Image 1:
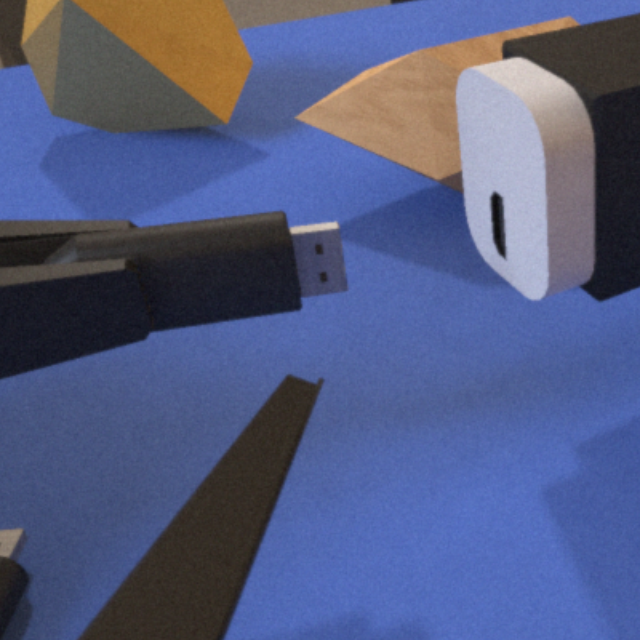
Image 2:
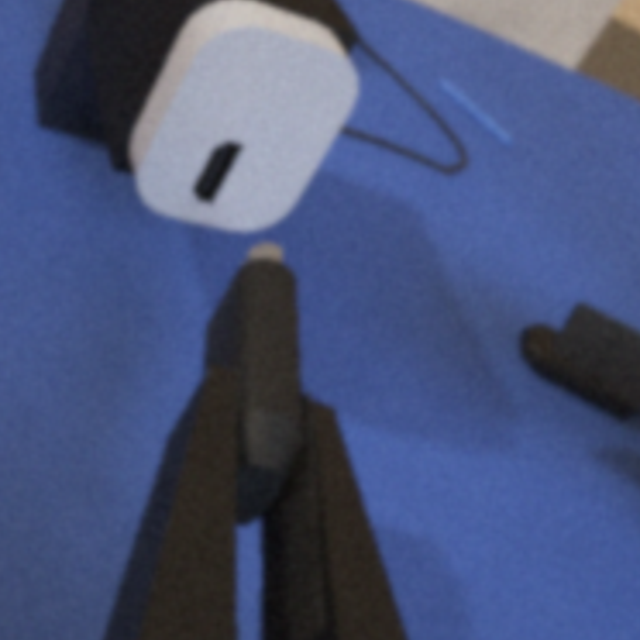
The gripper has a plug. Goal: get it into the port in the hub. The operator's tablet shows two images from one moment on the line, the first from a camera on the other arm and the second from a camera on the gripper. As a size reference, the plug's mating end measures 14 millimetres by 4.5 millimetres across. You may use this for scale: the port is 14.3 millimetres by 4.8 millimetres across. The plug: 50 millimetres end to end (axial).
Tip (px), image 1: (342,254)
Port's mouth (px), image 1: (498,224)
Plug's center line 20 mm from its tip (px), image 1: (233,269)
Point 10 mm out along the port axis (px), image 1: (455,237)
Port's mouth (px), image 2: (215,171)
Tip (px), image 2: (251,273)
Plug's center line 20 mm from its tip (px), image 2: (249,349)
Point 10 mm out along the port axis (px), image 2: (226,203)
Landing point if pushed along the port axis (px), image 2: (212,158)
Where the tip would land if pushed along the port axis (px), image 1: (493,209)

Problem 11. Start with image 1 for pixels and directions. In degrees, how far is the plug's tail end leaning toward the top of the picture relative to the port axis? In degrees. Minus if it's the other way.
+10

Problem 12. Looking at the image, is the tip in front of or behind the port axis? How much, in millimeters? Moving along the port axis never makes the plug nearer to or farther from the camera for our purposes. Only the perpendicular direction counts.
Behind, 0.2 mm

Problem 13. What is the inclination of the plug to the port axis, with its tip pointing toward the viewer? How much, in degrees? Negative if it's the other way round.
+13

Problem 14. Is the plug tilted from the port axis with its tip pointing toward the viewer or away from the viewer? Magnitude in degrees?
Toward, 13°
